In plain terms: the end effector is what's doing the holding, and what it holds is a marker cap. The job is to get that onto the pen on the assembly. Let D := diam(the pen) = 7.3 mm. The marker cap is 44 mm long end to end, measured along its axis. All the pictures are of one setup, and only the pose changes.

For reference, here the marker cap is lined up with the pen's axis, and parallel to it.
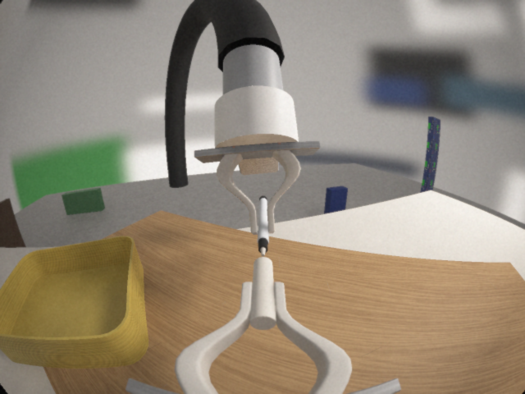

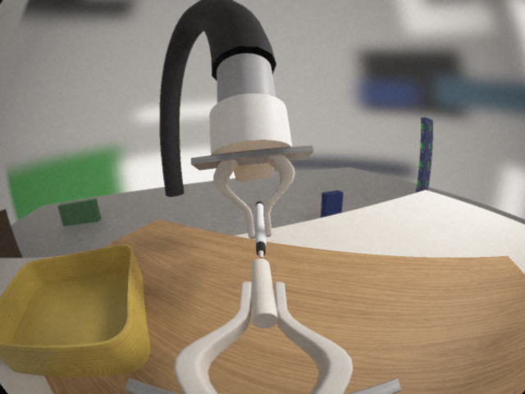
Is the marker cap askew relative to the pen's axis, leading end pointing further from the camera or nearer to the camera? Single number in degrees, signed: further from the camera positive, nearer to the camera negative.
2

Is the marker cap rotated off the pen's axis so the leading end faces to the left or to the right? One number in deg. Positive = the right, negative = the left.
-2

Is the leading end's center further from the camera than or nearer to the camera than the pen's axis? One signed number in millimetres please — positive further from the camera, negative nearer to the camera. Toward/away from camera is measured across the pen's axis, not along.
-1.5
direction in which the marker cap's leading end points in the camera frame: [-0.07, -0.25, 0.97]
